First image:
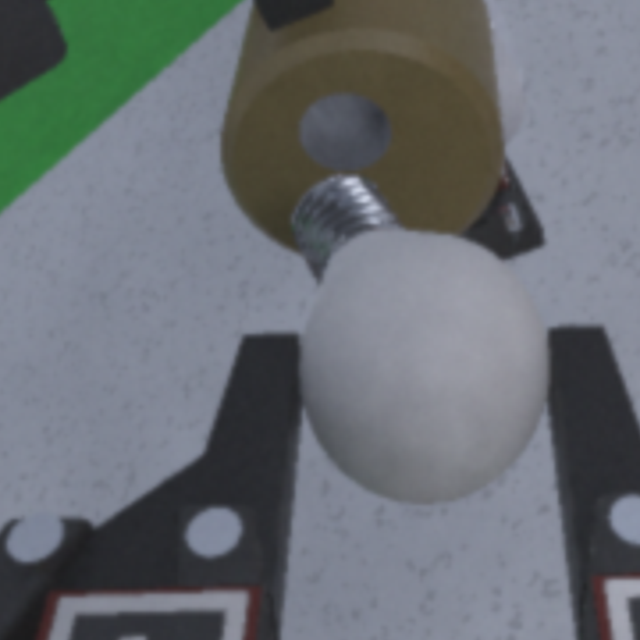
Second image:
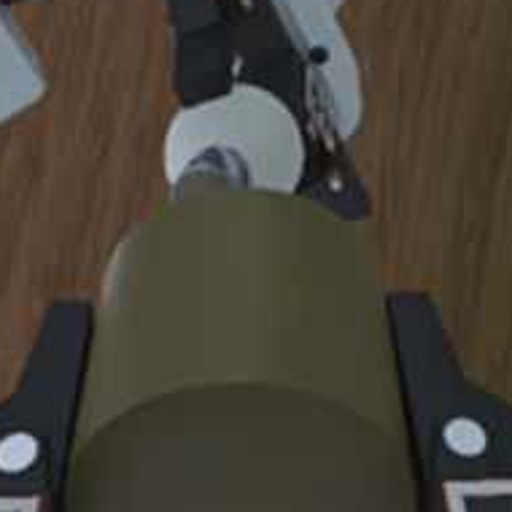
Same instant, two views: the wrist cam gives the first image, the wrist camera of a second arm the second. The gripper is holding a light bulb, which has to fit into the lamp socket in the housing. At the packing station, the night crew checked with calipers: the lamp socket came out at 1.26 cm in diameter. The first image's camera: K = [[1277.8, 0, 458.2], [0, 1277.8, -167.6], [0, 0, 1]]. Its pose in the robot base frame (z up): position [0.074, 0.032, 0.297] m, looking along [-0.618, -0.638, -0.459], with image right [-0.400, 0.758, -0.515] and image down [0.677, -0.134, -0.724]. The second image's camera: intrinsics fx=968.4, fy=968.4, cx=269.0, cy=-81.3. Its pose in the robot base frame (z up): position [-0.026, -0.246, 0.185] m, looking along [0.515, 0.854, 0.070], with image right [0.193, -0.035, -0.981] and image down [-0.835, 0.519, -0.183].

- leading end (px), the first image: (335, 213)
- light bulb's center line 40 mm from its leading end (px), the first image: (477, 451)
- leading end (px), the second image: (203, 200)
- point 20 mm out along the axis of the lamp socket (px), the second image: (212, 196)
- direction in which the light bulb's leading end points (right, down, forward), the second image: [-0.15, 0.04, -0.99]
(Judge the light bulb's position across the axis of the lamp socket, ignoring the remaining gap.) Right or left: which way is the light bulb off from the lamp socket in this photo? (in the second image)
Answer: It's off to the left.
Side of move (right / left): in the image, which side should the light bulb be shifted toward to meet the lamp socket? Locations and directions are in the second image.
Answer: Right
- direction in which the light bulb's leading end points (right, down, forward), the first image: [-0.42, -0.33, 0.85]
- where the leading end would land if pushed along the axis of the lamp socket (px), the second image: (197, 290)
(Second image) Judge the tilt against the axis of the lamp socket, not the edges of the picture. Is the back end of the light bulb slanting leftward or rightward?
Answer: It slants rightward.
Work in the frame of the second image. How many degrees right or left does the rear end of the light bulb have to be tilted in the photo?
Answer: 11° left.
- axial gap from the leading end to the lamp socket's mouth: 19.4 mm
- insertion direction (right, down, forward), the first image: [-0.03, -0.36, 0.93]
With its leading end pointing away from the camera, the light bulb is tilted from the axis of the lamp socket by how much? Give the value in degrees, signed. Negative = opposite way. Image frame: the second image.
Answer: -21
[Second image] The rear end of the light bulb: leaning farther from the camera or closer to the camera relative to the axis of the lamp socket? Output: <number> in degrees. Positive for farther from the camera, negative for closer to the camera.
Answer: +21
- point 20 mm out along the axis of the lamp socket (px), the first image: (337, 226)
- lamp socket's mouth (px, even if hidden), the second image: (207, 287)
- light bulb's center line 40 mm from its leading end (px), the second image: (245, 136)
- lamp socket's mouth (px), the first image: (345, 132)
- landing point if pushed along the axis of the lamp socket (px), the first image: (343, 123)
